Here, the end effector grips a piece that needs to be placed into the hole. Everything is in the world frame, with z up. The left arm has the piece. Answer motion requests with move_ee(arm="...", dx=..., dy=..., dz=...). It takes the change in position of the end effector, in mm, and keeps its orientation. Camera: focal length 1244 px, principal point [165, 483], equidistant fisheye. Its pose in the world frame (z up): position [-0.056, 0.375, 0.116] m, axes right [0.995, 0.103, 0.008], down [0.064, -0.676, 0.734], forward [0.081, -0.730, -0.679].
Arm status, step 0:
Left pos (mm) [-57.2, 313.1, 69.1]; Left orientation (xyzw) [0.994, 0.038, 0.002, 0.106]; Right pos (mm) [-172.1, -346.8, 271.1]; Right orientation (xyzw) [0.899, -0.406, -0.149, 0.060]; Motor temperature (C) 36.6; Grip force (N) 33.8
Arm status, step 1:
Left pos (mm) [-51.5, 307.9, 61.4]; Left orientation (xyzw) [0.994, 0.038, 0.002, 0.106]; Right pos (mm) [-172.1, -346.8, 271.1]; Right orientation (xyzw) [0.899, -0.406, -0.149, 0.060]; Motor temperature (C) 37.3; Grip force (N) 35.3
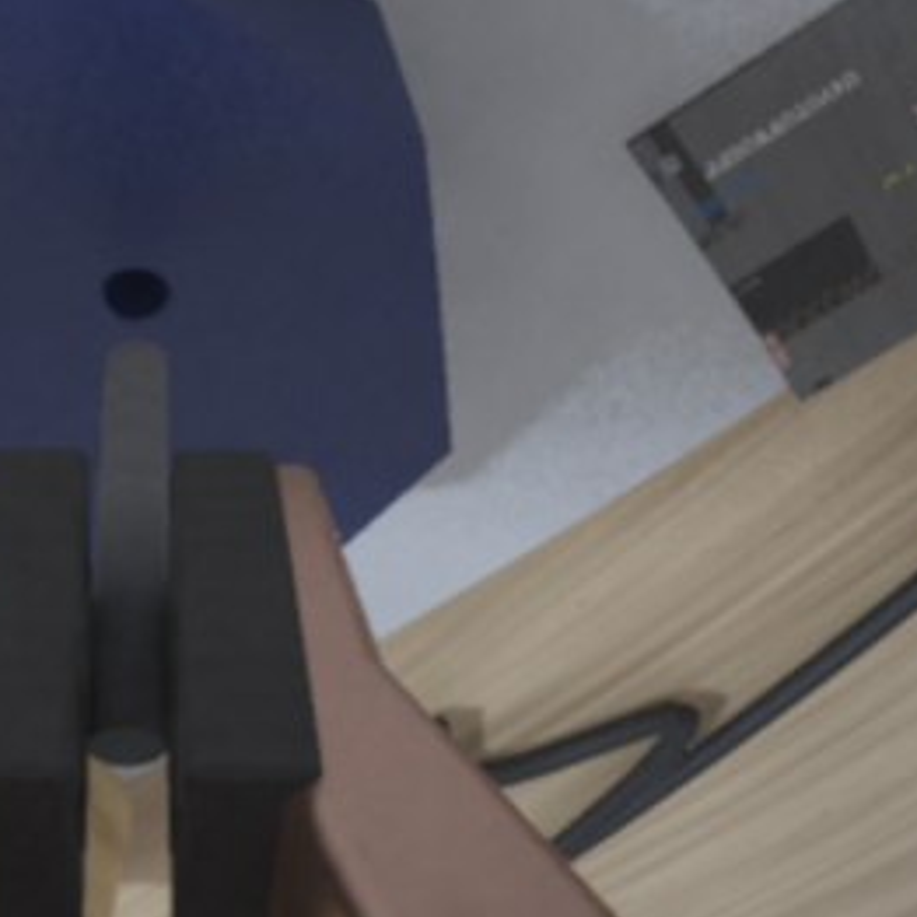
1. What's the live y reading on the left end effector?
307.9
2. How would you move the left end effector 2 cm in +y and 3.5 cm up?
move_ee(arm="left", dx=0.0, dy=20.0, dz=35.0)
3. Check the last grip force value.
35.3 N
